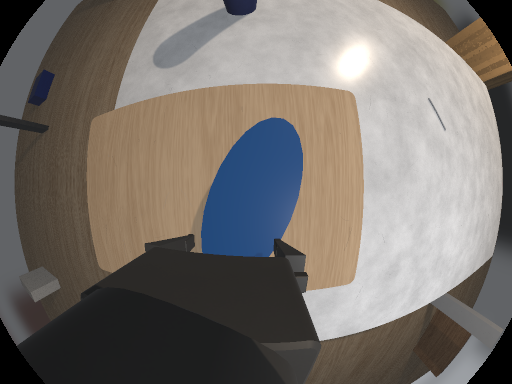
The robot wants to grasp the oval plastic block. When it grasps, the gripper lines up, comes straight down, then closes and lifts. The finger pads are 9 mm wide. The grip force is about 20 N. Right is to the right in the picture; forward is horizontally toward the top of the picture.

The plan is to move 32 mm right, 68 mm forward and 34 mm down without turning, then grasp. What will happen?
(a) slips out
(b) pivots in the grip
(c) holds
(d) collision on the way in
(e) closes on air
d

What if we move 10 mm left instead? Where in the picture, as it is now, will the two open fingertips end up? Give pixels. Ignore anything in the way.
(184, 239) and (261, 245)

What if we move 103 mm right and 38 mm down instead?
(302, 230) and (357, 228)

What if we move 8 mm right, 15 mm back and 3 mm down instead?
(205, 255) and (282, 258)

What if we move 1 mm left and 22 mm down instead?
(201, 233) and (270, 237)
